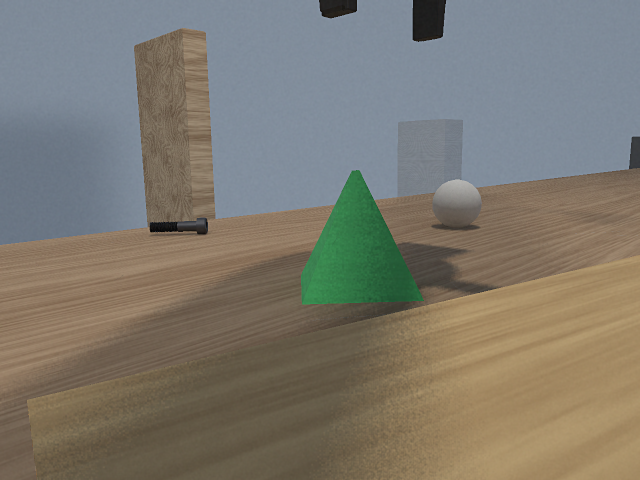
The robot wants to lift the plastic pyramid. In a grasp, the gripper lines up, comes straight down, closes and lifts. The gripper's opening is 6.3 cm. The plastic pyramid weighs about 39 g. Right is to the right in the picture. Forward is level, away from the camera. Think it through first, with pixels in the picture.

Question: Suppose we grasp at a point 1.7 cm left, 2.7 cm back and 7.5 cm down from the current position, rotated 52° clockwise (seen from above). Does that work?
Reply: Open fingertips: [284, 196] and [429, 194]
Their height above the table: 4.0 cm
Way in: clear.
The fingers overlap it by 1.1 cm from their tips.
Width at the pads: 1.3 cm
Once gripped, the pads press on it about 25° from head-on.
Weight: about 39 g
Center of mass: [356, 256], 0.2 cm horizontally from the middle of where it's gripped
The pads can hold that.
Answer: Yes
